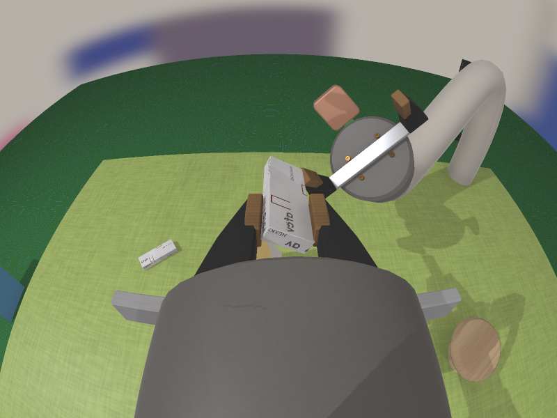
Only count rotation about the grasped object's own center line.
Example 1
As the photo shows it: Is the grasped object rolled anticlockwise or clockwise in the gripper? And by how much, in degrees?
clockwise, 27°
